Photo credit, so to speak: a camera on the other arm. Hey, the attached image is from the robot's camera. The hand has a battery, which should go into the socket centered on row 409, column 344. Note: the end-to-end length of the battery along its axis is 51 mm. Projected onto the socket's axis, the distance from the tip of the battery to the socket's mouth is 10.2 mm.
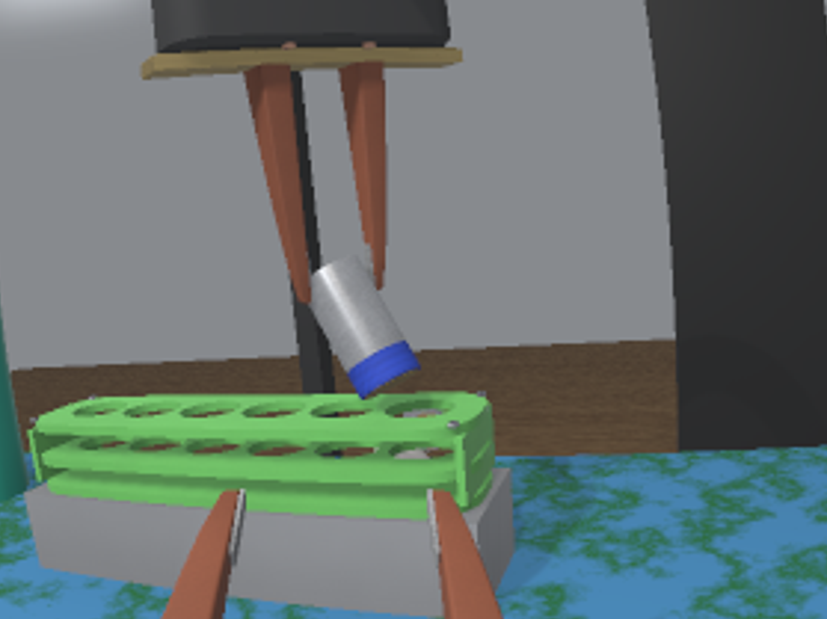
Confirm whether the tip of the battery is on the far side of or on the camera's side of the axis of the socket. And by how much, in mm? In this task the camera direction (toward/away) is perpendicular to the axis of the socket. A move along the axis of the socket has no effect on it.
Hard to tell from this view: probably between 16.0 mm to the camera's side and 5.0 mm to the far side. A closer look or another angle would help.

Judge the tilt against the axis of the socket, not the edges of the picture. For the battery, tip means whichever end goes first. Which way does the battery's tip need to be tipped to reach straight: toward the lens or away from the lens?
Away from the lens, by 20°.

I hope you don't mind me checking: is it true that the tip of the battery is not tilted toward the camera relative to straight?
No

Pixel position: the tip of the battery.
[391, 384]

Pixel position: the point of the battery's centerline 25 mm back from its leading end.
[360, 328]

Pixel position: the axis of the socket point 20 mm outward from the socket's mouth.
[338, 359]

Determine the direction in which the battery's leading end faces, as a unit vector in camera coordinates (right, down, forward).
[0.48, 0.86, -0.18]

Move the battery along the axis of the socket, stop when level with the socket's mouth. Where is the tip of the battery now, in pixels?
[394, 410]

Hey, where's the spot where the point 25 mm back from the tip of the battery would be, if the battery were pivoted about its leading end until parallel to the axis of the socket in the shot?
[385, 319]
